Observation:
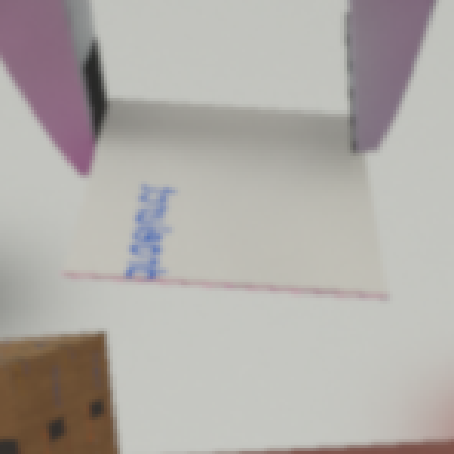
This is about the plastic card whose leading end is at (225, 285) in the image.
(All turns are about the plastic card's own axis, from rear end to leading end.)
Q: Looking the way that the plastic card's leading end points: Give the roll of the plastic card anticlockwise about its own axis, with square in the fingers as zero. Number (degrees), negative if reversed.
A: +10
